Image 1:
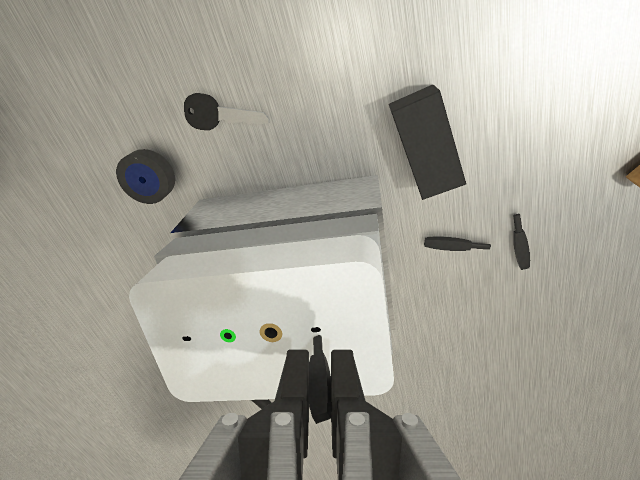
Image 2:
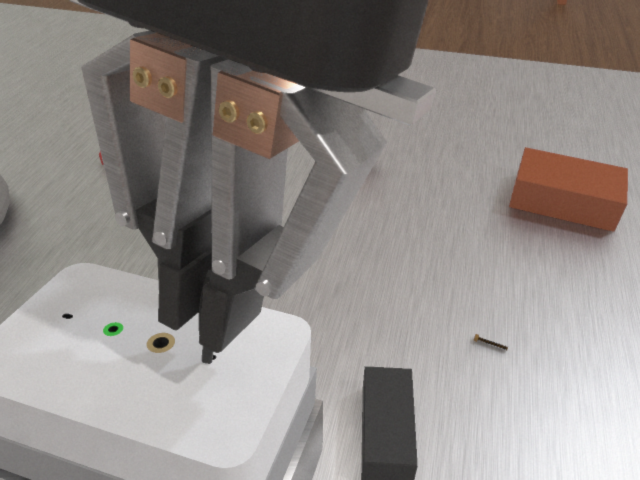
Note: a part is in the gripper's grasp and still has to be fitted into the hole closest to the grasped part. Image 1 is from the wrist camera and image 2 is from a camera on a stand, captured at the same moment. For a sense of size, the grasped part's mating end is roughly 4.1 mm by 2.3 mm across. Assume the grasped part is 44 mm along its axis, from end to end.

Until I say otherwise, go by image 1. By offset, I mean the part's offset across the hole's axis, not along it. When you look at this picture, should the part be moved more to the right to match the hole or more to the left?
left
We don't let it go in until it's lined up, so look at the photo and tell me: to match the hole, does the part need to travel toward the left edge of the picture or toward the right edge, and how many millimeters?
Toward the left edge, 1 mm
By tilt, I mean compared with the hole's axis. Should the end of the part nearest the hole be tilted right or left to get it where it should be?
right
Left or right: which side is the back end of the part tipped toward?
Right
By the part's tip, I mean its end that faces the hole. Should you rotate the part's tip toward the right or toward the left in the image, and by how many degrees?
Toward the right, 8°
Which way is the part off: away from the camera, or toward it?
away
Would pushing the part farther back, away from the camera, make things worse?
Yes
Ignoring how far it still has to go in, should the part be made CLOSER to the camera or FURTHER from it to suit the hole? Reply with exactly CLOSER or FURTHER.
CLOSER
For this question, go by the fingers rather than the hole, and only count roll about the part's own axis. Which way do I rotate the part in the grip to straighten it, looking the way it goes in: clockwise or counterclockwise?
clockwise
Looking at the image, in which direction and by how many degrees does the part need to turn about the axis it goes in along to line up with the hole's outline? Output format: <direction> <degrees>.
clockwise 14
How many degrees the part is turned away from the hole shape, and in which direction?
14° counterclockwise
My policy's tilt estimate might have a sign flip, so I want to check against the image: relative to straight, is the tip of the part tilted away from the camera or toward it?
The tip is tilted away from the camera.
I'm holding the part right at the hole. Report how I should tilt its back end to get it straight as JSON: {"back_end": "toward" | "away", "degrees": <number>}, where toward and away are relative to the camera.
{"back_end": "away", "degrees": 3}
